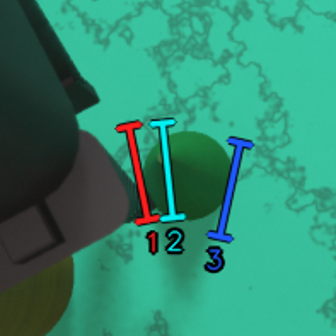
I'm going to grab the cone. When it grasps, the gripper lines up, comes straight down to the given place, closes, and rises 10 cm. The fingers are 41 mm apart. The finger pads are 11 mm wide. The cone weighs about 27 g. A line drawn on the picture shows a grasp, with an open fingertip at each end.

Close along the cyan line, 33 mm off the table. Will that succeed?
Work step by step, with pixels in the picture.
Open fingertips: (162, 123) and (172, 217)
Way in: clear.
The fingers overlap it by 21 mm from their tips.
Width at the pads: 19 mm
Once gripped, the pads press on it about 20° from head-on.
Weight: about 27 g
Center of mass: (181, 171), 3 mm horizontally from the middle of where it's gripped
The pads can hold that.
Answer: Yes.
